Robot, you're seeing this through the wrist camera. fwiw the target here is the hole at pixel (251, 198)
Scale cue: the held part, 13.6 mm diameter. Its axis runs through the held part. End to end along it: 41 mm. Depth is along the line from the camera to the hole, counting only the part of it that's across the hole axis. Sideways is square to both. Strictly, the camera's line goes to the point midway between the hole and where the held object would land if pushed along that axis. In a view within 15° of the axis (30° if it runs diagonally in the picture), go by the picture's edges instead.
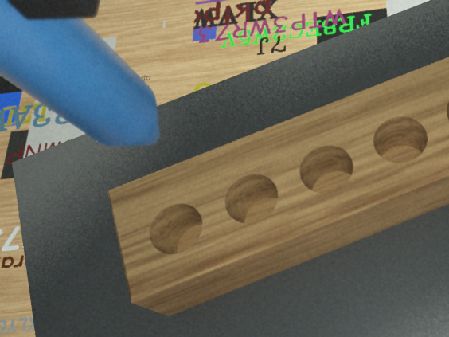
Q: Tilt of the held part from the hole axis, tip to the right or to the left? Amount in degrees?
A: right, 4°

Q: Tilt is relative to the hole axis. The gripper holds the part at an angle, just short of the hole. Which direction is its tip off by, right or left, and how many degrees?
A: Right, 4 degrees

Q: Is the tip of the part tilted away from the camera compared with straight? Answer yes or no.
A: yes

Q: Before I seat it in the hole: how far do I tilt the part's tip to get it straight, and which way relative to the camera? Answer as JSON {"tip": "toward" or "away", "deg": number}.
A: {"tip": "toward", "deg": 4}
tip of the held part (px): (149, 135)
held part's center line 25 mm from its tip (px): (34, 39)
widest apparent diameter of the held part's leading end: 22 px
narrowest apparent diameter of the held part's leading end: 18 px
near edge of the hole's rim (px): (267, 216)
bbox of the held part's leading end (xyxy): [139, 125, 159, 145]
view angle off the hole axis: 36°
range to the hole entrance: 11.5 cm
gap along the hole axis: 27.3 mm
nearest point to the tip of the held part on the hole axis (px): (197, 131)
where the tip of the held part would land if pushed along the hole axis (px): (215, 201)
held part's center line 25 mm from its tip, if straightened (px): (38, 24)
